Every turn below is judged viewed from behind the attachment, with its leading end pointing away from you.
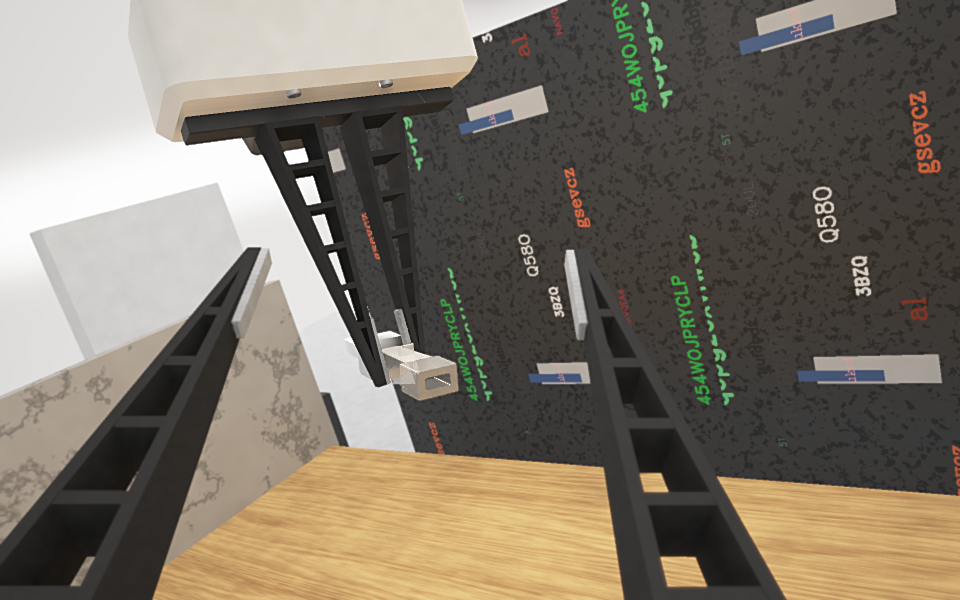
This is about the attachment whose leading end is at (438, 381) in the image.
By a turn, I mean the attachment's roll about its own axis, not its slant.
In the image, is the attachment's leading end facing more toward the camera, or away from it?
Toward
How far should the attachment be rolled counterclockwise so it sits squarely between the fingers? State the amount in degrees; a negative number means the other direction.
-6
